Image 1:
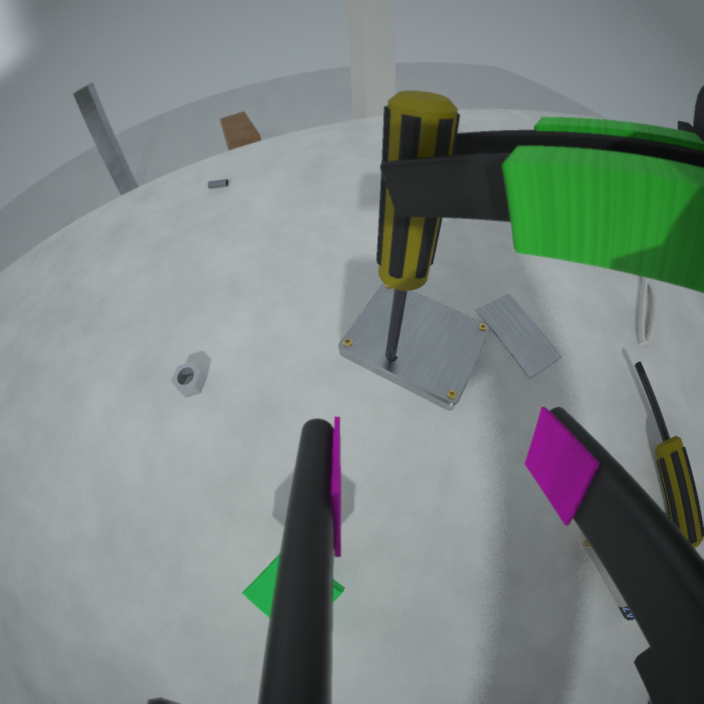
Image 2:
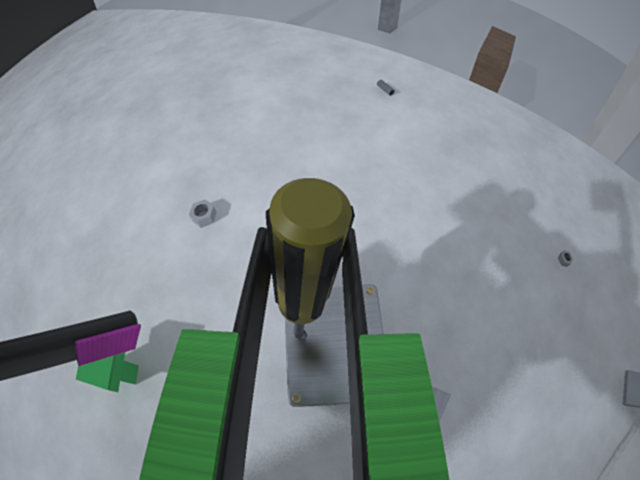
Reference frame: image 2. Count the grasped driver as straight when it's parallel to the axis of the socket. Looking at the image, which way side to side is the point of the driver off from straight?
Left
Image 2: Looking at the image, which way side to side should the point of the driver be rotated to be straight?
Right
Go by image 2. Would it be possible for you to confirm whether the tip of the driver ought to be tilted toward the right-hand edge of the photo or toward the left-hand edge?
It ought to be tilted toward the right-hand edge.
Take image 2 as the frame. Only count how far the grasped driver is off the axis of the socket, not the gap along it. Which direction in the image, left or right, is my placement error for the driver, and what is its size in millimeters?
Left, 2 mm
